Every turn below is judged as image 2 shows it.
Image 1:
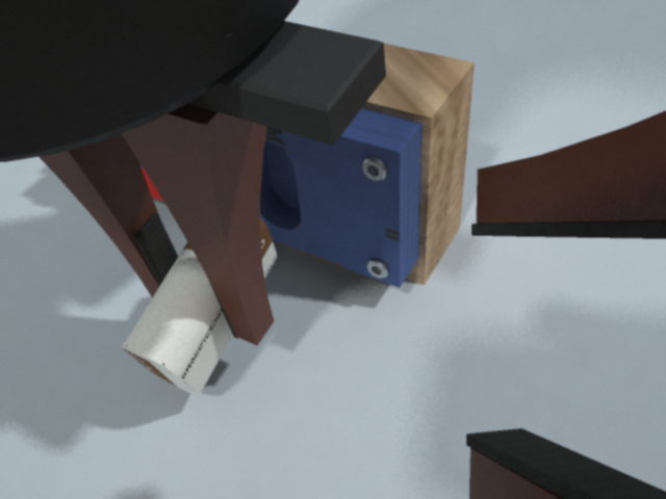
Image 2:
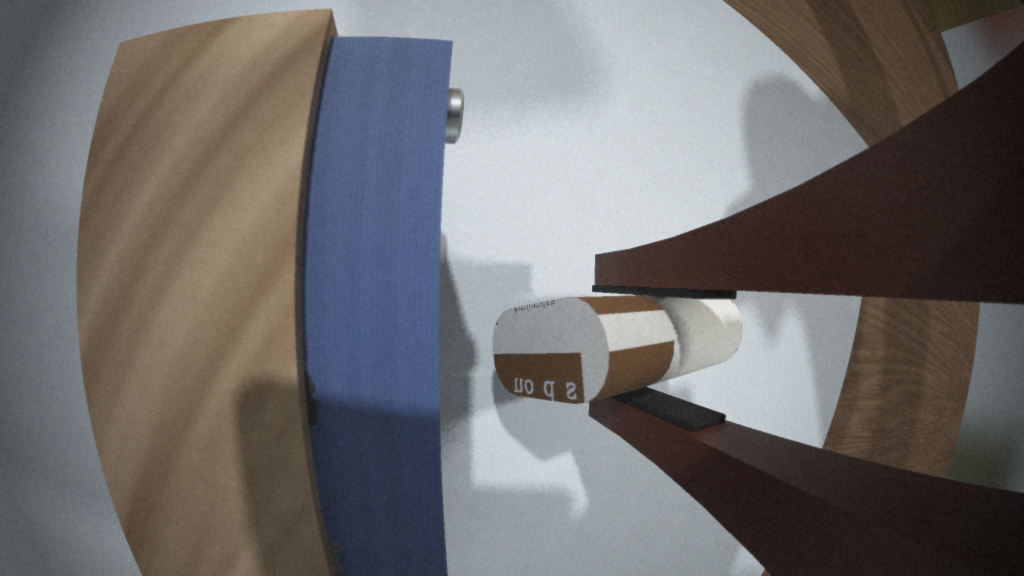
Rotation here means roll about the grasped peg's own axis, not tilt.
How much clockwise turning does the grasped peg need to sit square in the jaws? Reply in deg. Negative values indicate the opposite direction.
+9.9
